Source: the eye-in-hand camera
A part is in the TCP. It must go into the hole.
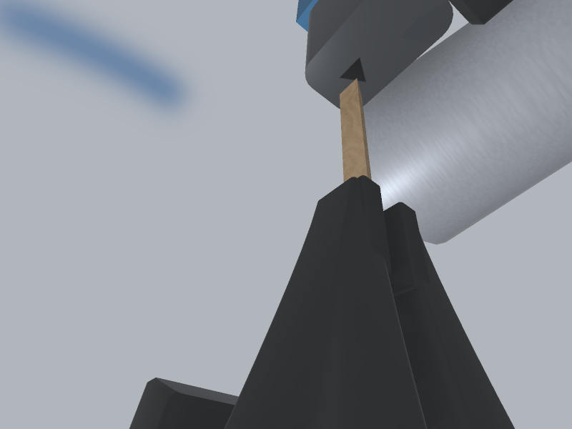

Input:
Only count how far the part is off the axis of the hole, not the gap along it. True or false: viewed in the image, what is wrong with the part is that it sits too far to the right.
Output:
False
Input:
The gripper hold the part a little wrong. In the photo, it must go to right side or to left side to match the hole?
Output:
Right side
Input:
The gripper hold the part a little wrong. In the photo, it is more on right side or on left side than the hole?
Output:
Left side
